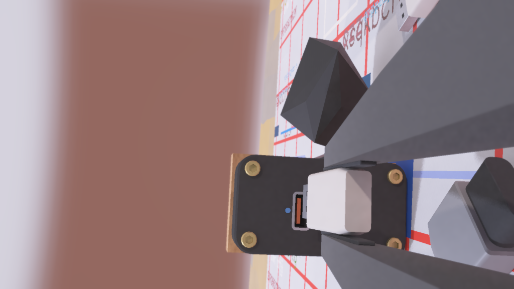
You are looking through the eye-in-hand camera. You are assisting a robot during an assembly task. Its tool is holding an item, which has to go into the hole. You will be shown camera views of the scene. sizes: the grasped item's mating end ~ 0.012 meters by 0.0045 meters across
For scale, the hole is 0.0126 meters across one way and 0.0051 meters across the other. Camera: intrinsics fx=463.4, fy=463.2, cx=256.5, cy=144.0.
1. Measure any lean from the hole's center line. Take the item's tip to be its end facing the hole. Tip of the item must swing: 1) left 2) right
2
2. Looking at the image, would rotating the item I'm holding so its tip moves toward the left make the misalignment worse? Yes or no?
Yes
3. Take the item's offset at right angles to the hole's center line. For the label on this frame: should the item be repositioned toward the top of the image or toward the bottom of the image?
Bottom
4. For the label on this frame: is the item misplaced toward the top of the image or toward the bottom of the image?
Top
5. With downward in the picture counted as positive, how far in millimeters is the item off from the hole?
-4 mm
